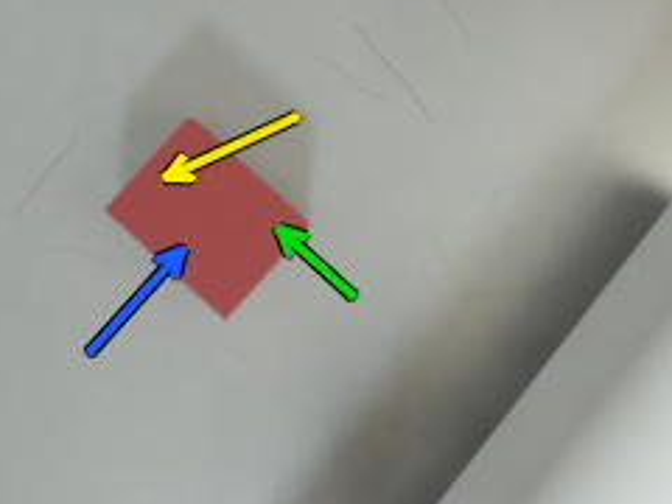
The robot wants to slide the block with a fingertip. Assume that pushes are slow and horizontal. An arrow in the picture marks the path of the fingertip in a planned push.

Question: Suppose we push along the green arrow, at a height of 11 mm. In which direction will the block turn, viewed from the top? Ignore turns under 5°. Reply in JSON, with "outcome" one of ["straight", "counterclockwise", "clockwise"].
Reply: {"outcome": "counterclockwise"}
